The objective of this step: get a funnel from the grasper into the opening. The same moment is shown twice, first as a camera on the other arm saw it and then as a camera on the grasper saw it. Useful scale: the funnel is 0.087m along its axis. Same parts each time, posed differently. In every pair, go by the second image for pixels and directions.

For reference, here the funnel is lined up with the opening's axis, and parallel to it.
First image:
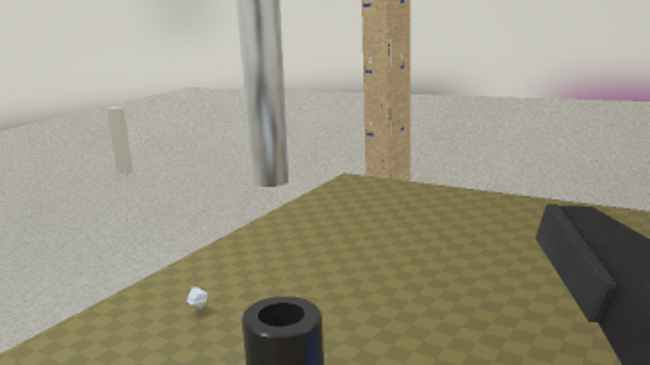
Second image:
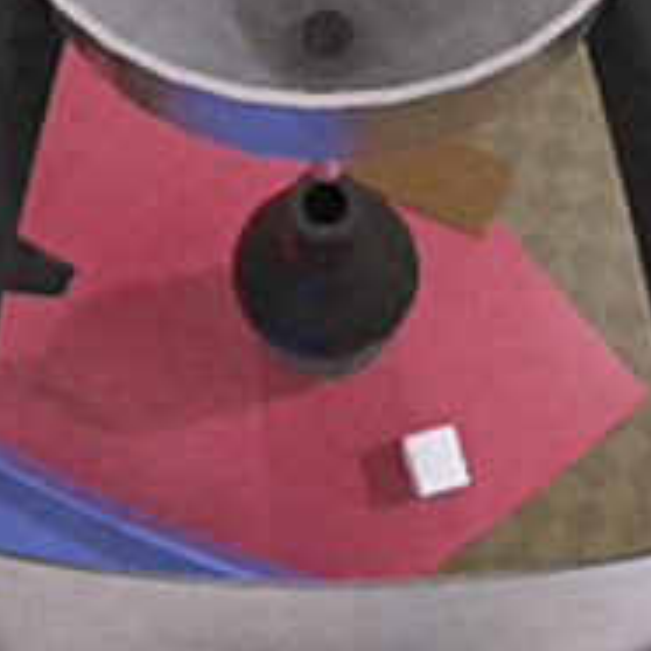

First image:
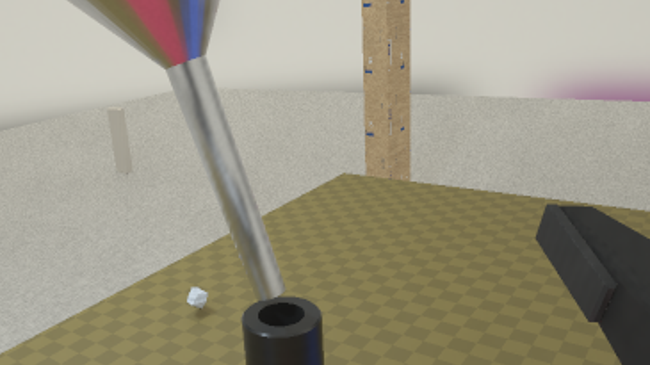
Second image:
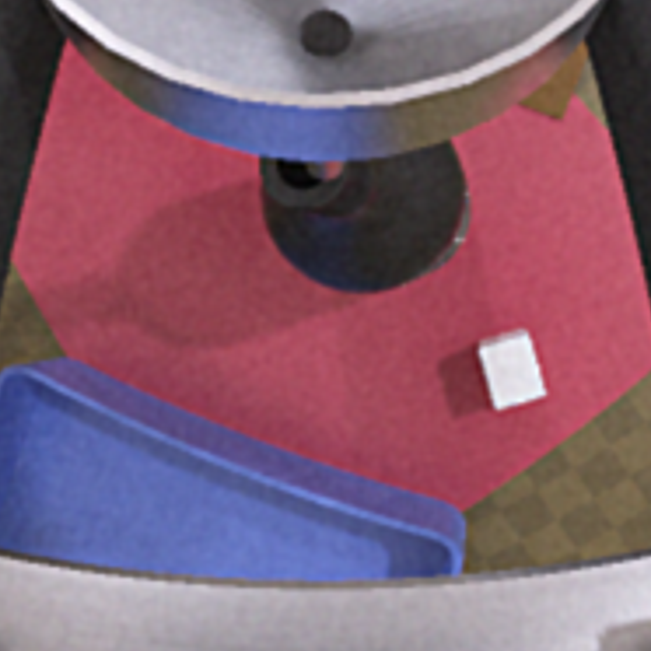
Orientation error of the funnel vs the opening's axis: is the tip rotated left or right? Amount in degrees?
10.3° left
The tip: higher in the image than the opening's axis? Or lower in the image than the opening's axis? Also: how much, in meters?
0.0001 m higher
